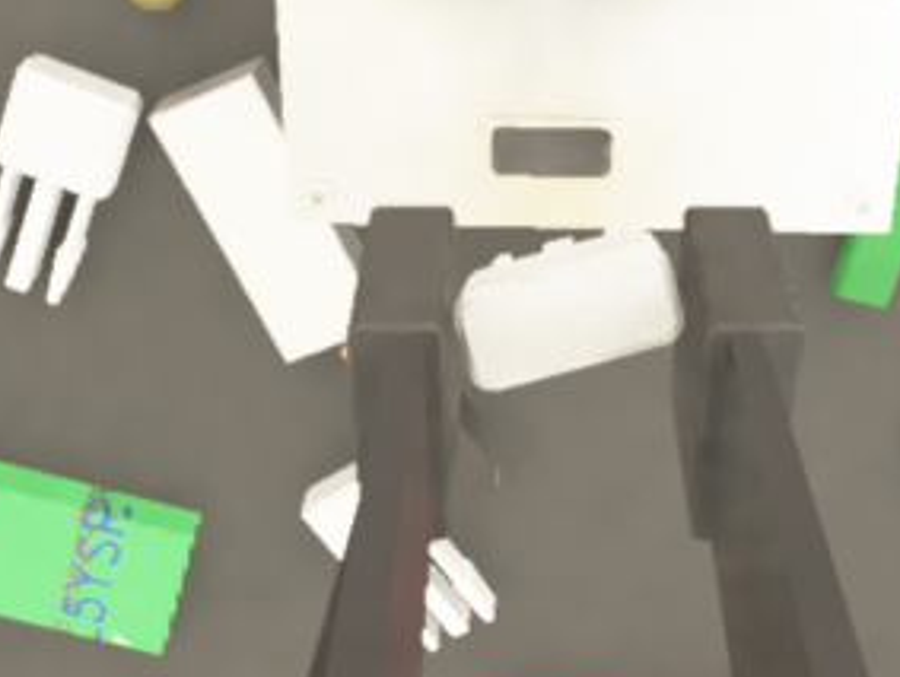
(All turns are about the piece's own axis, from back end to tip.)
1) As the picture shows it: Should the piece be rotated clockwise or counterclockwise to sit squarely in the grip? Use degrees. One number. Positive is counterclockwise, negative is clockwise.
-16

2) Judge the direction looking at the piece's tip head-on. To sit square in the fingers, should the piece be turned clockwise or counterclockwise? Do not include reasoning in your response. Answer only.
counterclockwise

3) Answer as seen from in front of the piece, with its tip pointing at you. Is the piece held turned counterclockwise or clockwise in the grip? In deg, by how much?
16 degrees clockwise
